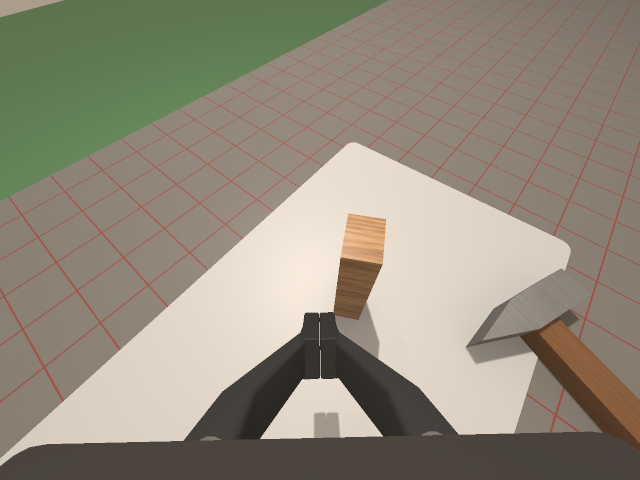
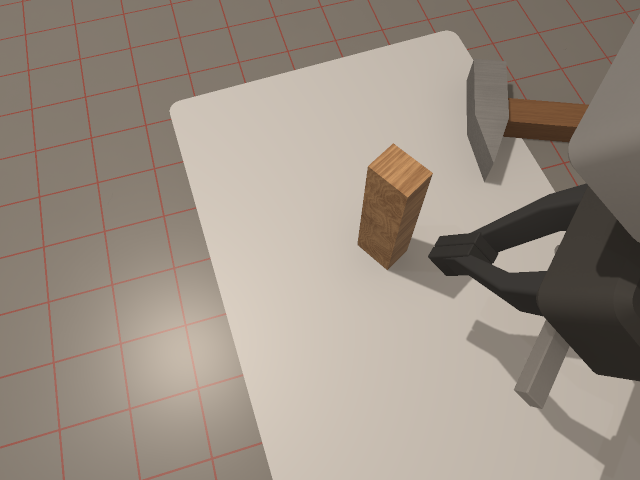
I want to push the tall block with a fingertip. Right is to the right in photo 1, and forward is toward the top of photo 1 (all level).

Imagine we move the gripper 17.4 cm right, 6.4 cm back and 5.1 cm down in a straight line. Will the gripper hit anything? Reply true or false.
false
